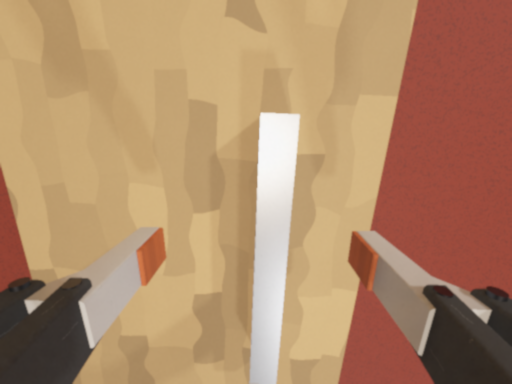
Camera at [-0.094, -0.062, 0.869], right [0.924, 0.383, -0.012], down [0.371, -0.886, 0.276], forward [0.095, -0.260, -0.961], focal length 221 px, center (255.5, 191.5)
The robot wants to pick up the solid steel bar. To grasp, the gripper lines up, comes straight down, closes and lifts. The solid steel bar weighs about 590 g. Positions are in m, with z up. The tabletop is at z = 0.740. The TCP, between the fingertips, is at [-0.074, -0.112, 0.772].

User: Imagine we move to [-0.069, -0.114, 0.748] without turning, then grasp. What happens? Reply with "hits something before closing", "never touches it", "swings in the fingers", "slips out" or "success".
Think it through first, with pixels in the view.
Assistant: Open fingertips: [188, 228] and [338, 230]
Their height above the table: 0.008 m
Way in: clear.
The fingers overlap it by 0.019 m from their tips.
Width at the pads: 0.016 m
Once gripped, the pads press on it head-on.
Weight: about 590 g
Center of mass: [268, 259], 0.017 m horizontally from the middle of where it's gripped
The pads can hold that.
Answer: success
